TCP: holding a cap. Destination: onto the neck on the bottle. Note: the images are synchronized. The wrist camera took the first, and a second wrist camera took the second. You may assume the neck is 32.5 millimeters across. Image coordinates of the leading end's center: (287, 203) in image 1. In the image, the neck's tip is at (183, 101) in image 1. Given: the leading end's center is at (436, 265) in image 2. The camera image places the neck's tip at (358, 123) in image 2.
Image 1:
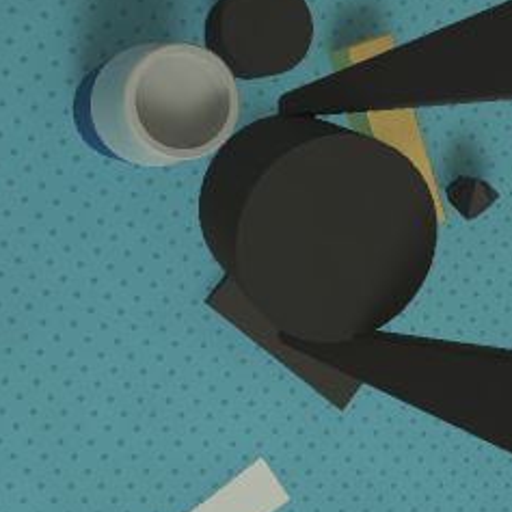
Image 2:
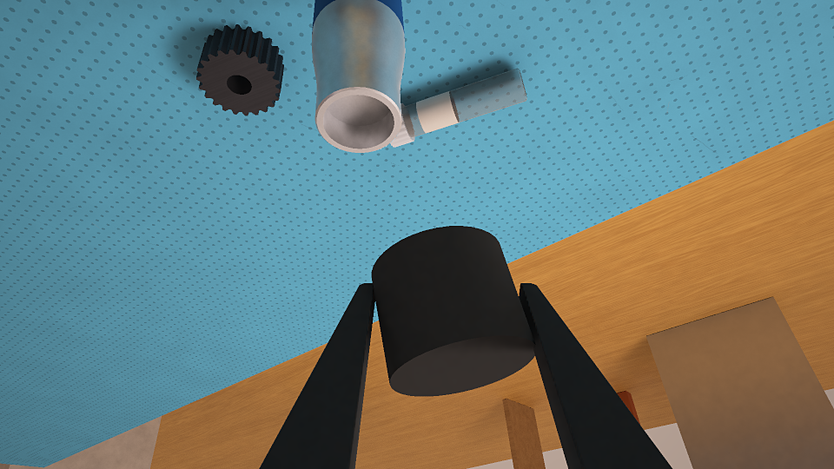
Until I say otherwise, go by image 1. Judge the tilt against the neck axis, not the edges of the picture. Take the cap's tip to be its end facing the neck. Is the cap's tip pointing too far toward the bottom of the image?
No
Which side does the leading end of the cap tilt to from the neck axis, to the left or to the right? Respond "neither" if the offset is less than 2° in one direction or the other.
neither
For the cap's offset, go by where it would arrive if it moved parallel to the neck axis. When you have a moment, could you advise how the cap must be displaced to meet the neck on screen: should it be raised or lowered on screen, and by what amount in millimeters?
Raised, 23.0 mm
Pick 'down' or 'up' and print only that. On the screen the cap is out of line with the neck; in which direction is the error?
down
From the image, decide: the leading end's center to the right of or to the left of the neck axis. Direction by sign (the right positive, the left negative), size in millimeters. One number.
7.6
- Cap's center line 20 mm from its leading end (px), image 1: (319, 226)
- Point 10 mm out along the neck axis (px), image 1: (191, 100)
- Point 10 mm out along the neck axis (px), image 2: (358, 142)
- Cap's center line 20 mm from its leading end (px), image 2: (453, 329)
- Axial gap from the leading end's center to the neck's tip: 69.2 mm
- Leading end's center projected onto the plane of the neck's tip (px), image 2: (419, 103)
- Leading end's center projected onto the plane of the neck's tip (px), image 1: (211, 184)
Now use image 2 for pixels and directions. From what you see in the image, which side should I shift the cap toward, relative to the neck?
The left
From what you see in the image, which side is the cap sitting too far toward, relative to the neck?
The right
